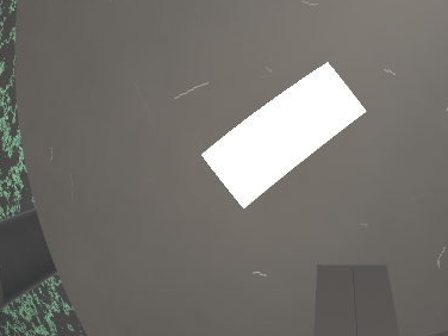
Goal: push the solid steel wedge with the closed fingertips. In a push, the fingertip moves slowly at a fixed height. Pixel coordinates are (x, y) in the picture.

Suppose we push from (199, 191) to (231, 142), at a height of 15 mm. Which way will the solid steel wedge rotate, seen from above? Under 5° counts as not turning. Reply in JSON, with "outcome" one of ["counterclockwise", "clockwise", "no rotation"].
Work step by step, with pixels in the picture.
In the picture, it goes mostly up.
The center of mass is at (272, 142).
The push's line passes left of the center of mass.
Pushing up, left of the center of mass, turns it clockwise.
Answer: {"outcome": "clockwise"}
